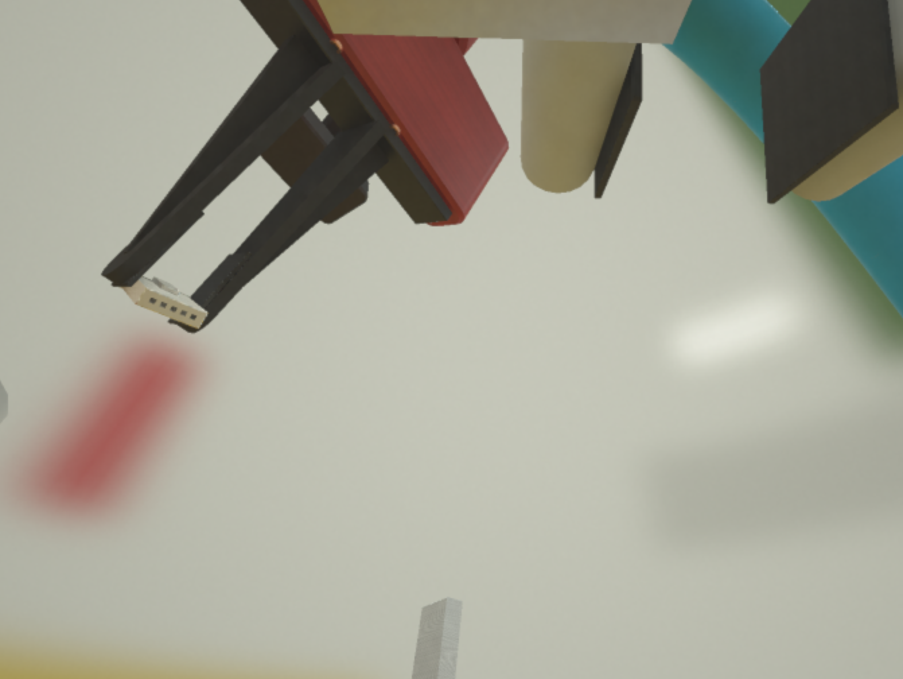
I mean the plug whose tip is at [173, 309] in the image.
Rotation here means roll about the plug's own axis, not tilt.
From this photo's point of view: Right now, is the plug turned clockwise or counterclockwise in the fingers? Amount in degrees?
13.4° counterclockwise
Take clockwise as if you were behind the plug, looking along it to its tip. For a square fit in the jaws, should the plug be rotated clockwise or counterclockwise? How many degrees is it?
13.4° counterclockwise
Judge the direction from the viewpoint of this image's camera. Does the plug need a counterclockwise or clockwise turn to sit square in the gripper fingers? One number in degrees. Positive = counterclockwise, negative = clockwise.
-13.4
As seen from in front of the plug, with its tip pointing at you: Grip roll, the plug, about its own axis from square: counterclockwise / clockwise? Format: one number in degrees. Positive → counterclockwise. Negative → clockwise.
13.4
